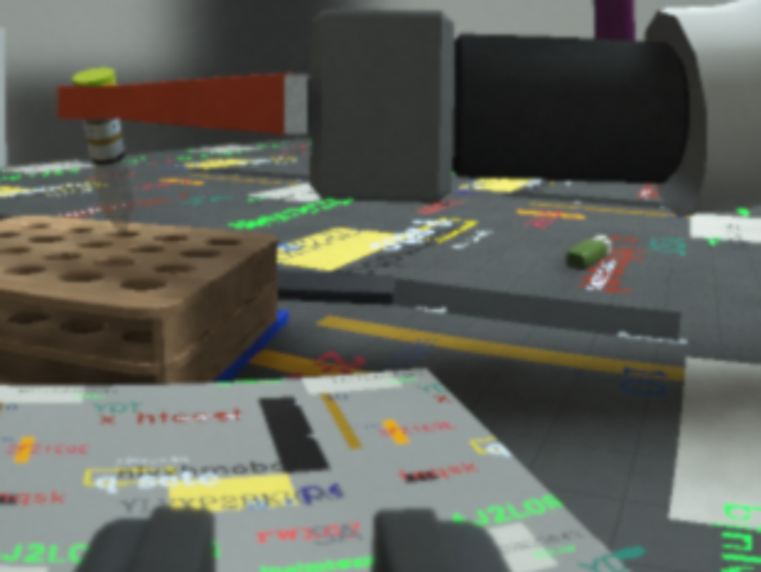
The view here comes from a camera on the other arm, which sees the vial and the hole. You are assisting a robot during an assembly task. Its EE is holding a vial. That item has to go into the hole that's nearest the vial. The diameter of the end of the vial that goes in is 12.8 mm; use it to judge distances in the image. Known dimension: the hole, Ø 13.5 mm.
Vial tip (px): (122, 231)
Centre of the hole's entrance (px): (122, 233)
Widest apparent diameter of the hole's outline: 34 px
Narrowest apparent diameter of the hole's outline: 6 px
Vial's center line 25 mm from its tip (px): (111, 174)
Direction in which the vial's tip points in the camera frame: [0.07, 0.90, 0.43]
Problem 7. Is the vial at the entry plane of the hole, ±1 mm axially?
Yes
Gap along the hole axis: 0.7 mm
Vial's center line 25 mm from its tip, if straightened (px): (121, 168)
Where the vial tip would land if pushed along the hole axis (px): (123, 233)
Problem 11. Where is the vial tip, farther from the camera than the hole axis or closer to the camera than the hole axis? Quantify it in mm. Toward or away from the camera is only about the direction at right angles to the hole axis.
Hard to tell from this view: somewhere between 16.0 mm closer and 5.0 mm farther. I'd look again from closer, or from another side.
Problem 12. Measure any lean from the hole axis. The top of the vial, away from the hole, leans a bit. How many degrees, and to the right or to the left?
9° to the left
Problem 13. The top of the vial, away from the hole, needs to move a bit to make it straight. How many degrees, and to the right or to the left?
9° to the right
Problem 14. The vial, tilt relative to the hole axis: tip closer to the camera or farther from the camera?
Farther
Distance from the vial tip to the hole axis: 0.8 mm
